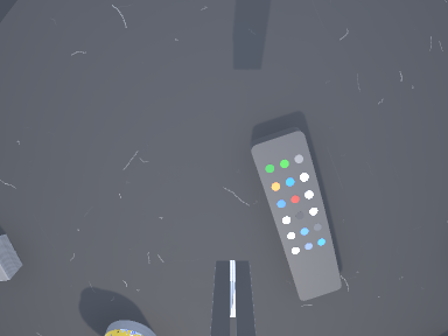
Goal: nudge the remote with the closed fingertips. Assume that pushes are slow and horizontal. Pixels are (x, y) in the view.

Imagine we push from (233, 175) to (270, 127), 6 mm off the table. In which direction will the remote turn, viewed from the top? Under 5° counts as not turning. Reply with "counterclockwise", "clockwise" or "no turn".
clockwise
